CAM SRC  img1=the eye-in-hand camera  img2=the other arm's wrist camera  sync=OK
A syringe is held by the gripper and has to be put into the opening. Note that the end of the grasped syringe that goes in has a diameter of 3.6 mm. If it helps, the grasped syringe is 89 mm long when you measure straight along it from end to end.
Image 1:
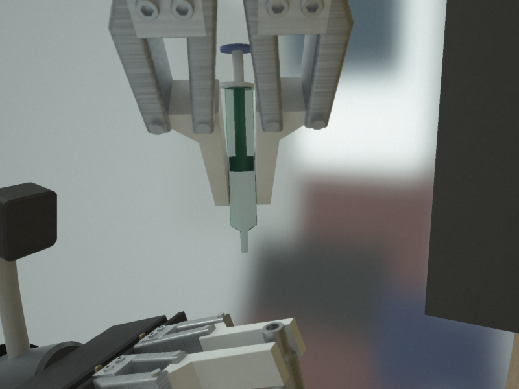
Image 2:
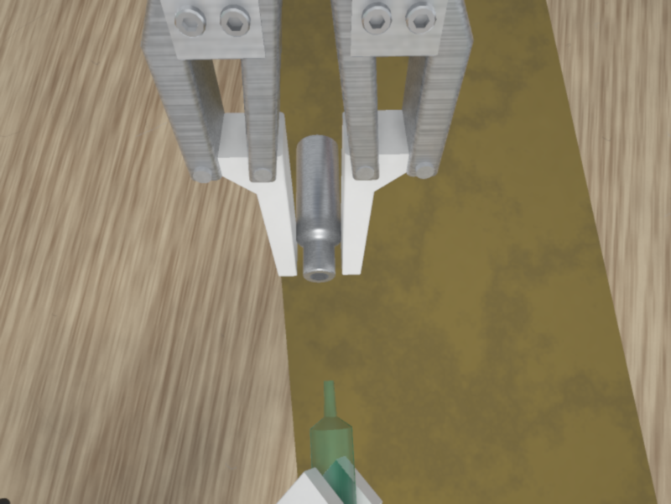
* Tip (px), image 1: (244, 251)
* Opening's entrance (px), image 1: (272, 326)
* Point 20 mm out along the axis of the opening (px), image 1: (262, 285)
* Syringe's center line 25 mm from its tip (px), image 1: (242, 198)
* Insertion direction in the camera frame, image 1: [0.24, 0.97, 0.09]
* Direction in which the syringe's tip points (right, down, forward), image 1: [0.03, 0.99, 0.17]
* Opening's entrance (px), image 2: (319, 276)
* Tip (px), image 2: (328, 380)
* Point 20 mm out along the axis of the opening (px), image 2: (320, 335)
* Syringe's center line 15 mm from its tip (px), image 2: (331, 435)
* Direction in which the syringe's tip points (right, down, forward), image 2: [-0.05, -0.97, 0.24]
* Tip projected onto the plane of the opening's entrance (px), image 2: (326, 268)
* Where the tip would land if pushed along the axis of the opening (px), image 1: (262, 324)

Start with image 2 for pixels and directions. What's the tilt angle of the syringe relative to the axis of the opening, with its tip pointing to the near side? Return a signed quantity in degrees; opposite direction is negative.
13

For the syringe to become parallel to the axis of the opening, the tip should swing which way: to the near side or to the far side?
Far side

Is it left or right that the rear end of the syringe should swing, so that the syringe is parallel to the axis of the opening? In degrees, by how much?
Left, 2°

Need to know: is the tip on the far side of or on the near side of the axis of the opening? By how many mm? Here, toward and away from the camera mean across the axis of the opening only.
Near side, 6.3 mm

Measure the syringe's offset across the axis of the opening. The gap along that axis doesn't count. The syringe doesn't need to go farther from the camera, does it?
Yes, it does.
